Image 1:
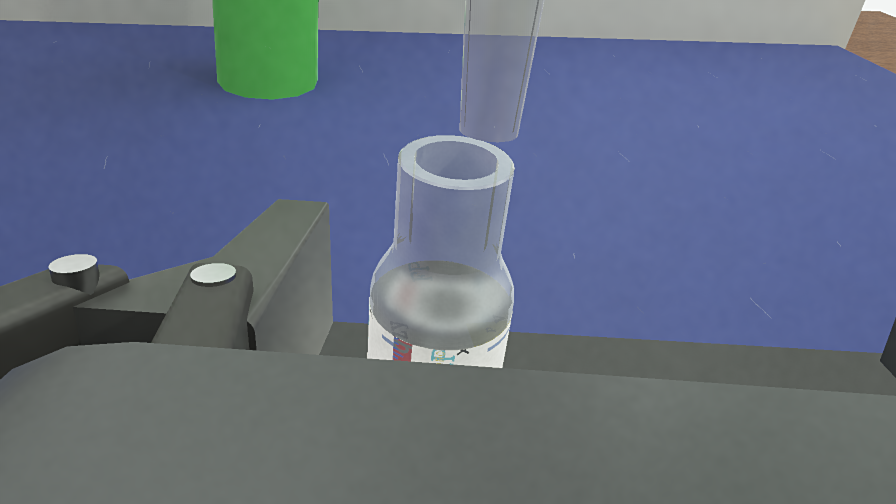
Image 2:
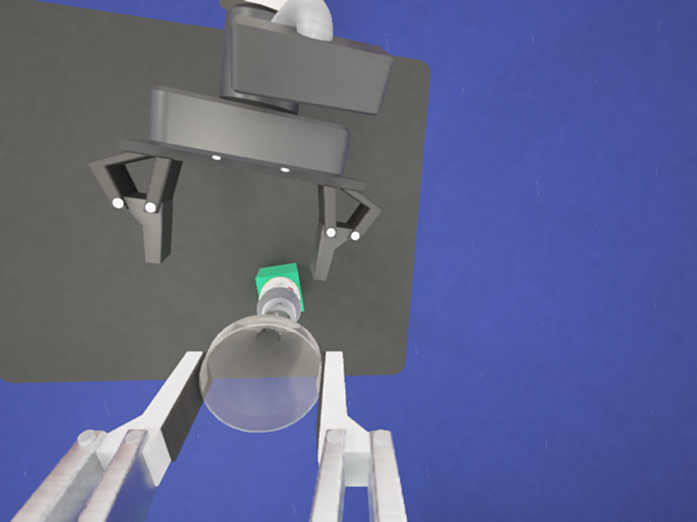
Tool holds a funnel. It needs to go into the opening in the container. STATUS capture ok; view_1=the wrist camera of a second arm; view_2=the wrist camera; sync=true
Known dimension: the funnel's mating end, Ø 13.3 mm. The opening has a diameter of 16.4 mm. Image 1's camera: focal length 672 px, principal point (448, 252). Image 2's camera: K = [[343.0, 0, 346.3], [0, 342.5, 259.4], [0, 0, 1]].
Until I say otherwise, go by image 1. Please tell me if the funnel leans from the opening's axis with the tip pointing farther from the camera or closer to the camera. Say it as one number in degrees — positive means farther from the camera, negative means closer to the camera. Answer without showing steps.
-5

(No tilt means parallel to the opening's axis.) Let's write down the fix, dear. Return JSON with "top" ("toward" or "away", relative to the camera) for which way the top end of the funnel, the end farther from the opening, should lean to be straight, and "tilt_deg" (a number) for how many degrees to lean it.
{"top": "toward", "tilt_deg": 5}

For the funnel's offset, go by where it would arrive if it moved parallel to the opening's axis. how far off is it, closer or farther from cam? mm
closer, 4.2 mm

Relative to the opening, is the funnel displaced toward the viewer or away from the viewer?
Toward the viewer
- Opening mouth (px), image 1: (456, 159)
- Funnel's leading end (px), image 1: (488, 131)
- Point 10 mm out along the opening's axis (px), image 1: (461, 110)
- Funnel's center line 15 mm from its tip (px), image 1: (498, 47)
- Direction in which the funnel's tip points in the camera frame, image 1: [-0.09, 0.87, 0.48]
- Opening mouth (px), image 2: (278, 322)
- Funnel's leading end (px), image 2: (270, 319)
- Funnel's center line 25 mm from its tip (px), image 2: (268, 336)
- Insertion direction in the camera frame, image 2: [-0.17, -0.13, 0.98]
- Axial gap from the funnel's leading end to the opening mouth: 8.3 mm
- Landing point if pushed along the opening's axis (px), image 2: (270, 315)
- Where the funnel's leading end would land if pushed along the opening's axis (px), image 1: (483, 172)
